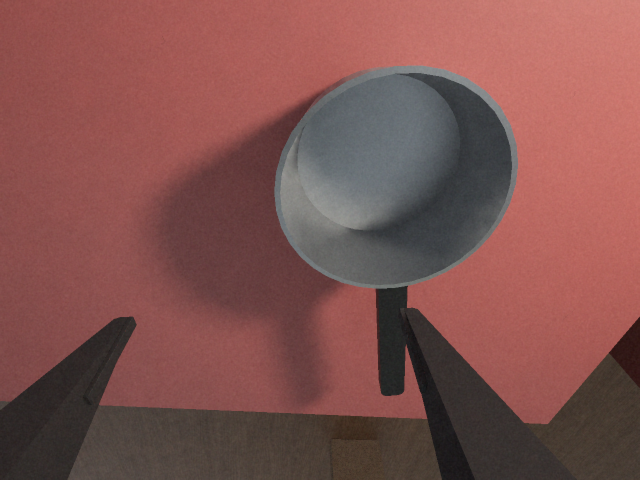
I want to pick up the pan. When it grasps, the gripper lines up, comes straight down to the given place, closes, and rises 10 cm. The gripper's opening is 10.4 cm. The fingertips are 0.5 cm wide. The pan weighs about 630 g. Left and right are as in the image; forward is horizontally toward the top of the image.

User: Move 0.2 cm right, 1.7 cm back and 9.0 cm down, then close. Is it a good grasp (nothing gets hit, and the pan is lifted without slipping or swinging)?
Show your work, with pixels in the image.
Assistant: Open fingertips: [203, 234] and [367, 229]
Their height above the table: 6.8 cm
Way in: clear.
Between the pads: nothing. They close 0.4 cm short of it.
Answer: No.

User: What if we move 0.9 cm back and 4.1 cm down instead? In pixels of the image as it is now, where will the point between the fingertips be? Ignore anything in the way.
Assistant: [276, 269]

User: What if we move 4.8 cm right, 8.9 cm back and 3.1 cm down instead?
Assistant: [362, 382]

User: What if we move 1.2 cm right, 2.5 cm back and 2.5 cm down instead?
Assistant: [301, 315]
